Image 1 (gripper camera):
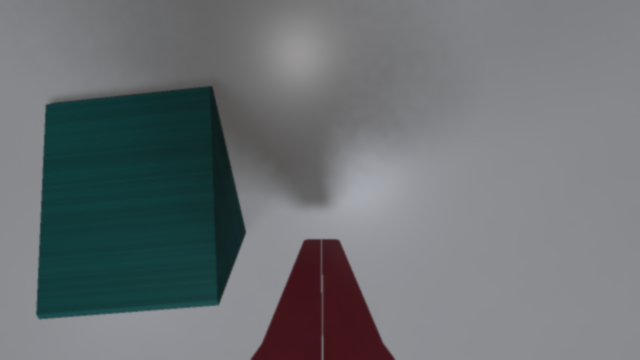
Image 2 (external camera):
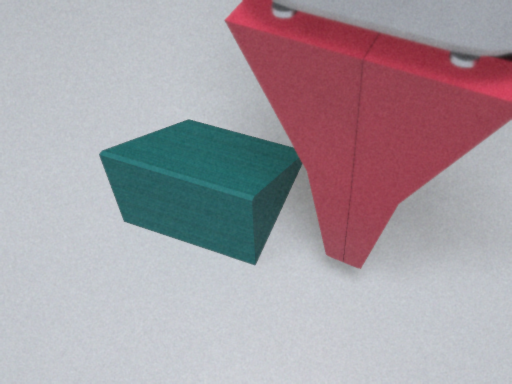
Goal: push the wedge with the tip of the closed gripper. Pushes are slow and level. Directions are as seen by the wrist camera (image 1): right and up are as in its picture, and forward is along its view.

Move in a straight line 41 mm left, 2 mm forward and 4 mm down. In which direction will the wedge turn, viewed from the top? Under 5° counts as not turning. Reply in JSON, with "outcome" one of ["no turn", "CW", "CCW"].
{"outcome": "CW"}

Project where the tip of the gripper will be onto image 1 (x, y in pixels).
(208, 253)

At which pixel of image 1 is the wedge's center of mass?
(147, 210)

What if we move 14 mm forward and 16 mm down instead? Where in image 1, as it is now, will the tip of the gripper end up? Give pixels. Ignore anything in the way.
(321, 277)

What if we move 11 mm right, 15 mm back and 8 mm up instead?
(356, 227)

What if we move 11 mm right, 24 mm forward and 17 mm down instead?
(346, 273)
